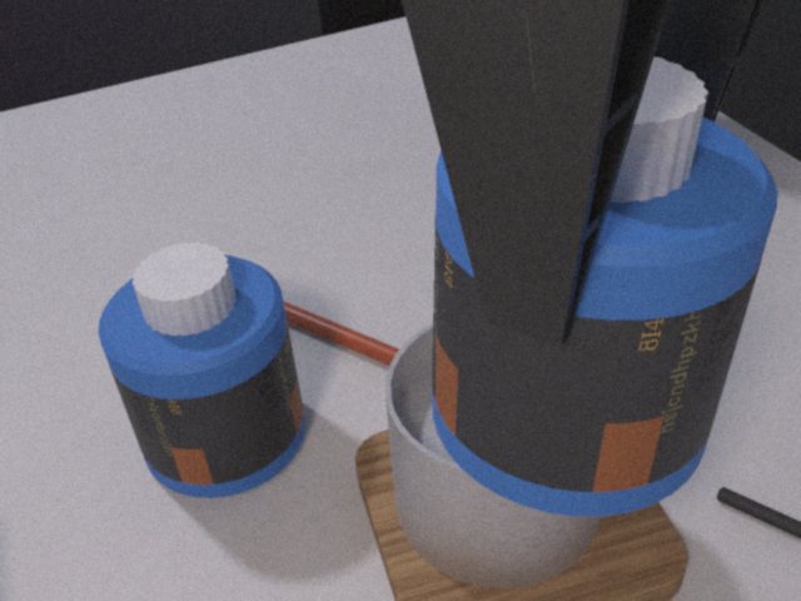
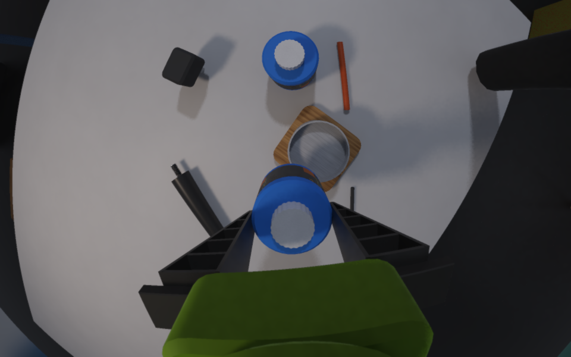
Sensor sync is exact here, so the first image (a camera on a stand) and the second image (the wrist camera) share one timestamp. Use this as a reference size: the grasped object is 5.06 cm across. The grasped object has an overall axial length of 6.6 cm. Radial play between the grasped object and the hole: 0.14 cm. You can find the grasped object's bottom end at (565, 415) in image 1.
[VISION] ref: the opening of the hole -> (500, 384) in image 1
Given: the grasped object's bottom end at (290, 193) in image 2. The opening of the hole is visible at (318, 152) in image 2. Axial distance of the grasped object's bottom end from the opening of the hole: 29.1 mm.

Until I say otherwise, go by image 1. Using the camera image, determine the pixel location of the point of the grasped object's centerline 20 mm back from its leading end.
(577, 334)
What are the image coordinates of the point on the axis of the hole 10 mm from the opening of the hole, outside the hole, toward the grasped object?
(500, 354)
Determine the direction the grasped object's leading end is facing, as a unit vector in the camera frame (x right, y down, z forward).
[0.01, 0.79, 0.61]
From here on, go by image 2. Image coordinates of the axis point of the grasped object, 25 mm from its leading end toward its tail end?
(291, 204)
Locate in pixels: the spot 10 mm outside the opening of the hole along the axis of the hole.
(319, 153)
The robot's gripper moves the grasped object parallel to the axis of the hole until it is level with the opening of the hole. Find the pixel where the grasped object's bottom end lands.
(292, 184)
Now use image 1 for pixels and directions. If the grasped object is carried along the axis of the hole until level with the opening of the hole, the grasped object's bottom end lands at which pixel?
(556, 509)
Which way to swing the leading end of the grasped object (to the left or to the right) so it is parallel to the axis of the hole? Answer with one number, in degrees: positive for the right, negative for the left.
+2
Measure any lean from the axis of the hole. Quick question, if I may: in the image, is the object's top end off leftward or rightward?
It is off 2° rightward.
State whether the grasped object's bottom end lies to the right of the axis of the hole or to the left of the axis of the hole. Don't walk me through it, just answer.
Right
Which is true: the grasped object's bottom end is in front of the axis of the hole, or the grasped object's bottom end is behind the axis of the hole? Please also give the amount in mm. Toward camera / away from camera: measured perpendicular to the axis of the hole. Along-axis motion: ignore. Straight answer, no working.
In front, 35.7 mm
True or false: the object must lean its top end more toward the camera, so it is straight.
True
